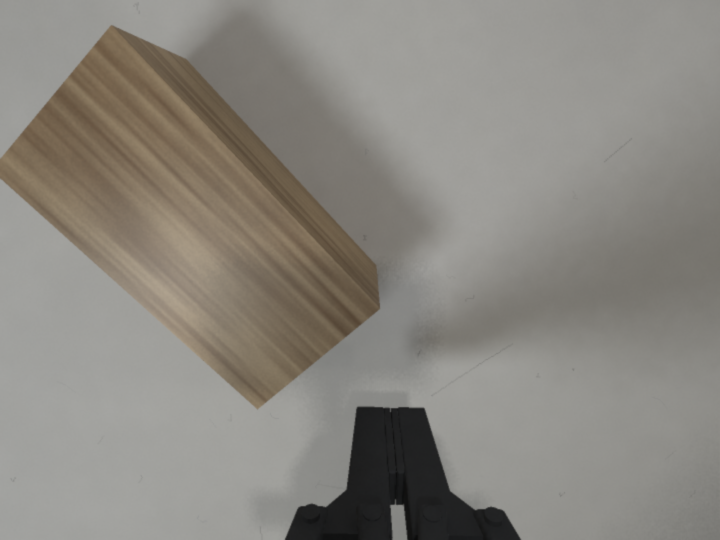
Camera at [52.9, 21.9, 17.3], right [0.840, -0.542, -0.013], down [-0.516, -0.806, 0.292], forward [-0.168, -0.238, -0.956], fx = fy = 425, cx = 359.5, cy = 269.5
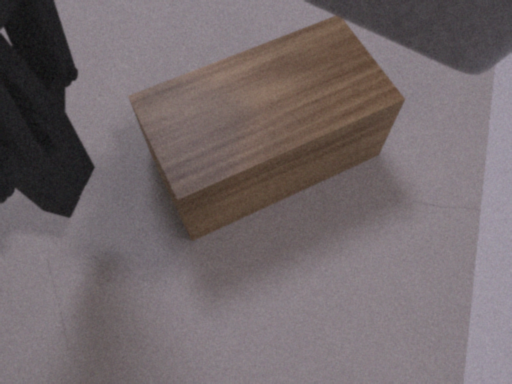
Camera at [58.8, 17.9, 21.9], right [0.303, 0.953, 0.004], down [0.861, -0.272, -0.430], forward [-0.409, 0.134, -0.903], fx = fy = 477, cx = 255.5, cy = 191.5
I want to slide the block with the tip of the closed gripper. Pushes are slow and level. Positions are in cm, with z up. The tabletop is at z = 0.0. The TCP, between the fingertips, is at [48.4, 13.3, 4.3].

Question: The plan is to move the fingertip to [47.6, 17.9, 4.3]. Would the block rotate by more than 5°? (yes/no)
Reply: no

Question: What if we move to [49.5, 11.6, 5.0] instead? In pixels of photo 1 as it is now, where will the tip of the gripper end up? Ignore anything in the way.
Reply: [444, 454]

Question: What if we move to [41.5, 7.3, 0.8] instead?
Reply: [331, 527]
